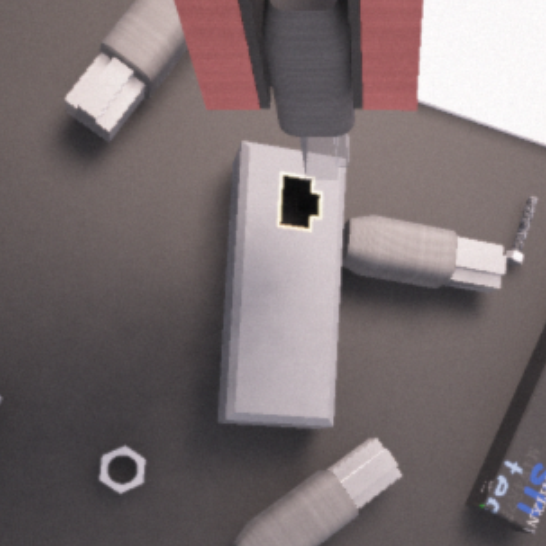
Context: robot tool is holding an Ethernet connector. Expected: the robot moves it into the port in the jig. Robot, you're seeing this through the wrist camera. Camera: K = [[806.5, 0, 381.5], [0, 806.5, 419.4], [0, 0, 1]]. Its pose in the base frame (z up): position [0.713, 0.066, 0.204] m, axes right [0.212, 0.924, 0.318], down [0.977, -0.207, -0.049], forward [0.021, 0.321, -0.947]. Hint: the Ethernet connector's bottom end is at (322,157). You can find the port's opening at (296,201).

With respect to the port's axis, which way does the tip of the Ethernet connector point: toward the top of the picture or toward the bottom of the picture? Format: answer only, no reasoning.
down

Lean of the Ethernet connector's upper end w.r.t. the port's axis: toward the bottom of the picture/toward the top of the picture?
up

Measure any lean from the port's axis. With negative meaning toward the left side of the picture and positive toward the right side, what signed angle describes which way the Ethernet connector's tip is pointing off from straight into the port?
+18°

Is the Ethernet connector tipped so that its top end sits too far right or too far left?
left

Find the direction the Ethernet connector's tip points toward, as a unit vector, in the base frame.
[0.33, 0.24, -0.91]

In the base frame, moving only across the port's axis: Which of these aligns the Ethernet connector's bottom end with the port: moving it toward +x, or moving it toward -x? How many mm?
2 mm +x

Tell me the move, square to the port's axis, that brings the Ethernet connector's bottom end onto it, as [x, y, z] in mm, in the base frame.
[1.5, -0.4, 0.0]

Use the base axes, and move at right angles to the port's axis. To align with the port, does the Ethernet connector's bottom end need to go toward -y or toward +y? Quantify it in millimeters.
0 mm

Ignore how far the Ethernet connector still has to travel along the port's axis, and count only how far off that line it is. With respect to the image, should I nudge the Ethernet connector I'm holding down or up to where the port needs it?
down

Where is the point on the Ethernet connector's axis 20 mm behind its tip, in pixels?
(315,90)

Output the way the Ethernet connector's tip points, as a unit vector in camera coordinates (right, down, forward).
[0.00, 0.32, 0.95]

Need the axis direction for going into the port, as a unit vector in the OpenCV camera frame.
[-0.32, 0.05, 0.95]

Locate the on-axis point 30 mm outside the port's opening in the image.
(327,157)

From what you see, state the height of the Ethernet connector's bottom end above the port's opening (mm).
25

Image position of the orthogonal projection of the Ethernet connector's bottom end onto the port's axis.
(322,165)
